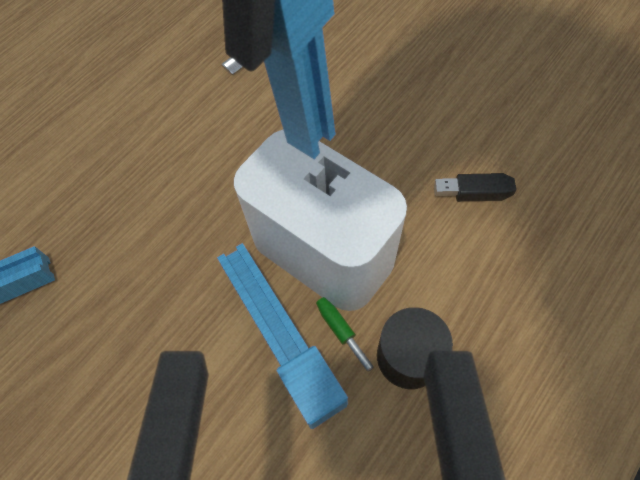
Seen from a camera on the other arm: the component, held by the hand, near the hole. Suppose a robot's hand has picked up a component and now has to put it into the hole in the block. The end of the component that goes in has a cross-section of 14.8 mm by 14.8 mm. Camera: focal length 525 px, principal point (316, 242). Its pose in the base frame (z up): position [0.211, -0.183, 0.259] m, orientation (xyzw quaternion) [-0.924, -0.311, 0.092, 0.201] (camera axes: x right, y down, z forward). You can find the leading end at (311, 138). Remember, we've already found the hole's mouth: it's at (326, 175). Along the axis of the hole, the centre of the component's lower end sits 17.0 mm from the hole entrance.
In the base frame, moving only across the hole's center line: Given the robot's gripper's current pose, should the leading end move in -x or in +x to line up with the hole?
+x
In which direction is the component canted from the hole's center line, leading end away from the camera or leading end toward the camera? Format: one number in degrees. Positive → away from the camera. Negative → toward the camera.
+4.0
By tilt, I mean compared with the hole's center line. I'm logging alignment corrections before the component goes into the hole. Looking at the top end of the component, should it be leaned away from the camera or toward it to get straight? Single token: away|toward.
away
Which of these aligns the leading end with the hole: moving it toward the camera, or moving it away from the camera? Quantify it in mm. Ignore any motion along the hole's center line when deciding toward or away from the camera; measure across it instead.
8 mm toward
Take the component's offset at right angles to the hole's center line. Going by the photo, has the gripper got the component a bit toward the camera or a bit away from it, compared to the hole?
A bit away from the camera, 8 mm.
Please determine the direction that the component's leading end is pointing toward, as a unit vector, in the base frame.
[0.00, 0.09, -1.00]
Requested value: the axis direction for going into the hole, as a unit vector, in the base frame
[0.00, 0.00, -1.00]
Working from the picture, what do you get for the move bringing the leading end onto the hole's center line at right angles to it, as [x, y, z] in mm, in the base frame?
[9.8, -2.6, 0.0]
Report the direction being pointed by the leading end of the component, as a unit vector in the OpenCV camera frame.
[0.10, 0.36, 0.93]
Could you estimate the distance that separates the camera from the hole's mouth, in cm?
23.8 cm
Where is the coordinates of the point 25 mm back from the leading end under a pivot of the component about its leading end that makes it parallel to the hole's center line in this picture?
(307, 99)
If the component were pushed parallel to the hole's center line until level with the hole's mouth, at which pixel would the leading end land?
(313, 161)
